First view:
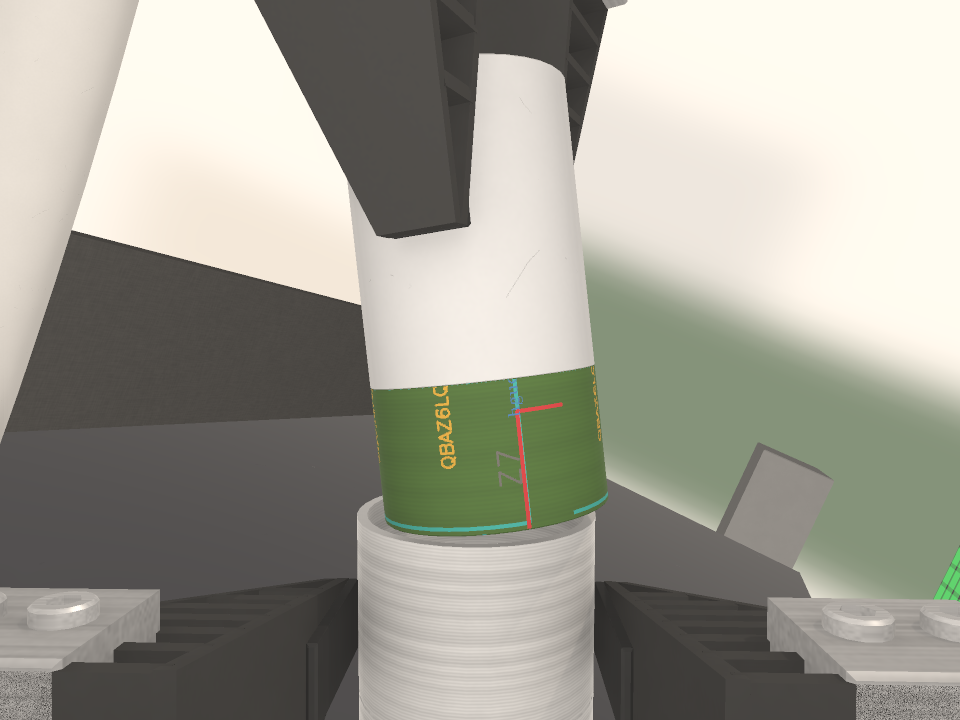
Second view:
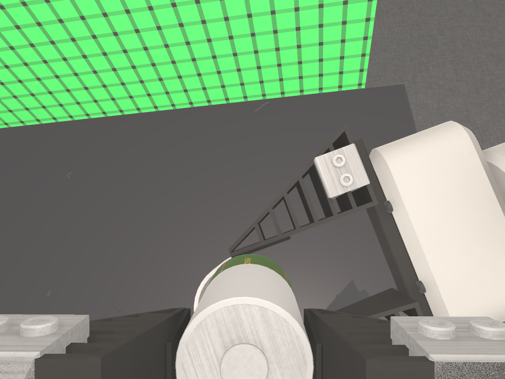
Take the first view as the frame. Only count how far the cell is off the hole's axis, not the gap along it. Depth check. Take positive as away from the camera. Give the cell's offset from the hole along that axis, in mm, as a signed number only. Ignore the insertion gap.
-5.3
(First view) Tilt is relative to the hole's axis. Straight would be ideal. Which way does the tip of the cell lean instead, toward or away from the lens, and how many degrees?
Toward the lens, 3°
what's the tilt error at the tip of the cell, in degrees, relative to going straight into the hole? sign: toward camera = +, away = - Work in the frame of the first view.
+3°
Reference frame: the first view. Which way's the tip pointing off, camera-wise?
Toward the camera.
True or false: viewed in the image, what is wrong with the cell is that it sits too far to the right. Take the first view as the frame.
True
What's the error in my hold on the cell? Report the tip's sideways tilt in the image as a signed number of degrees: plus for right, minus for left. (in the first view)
6°
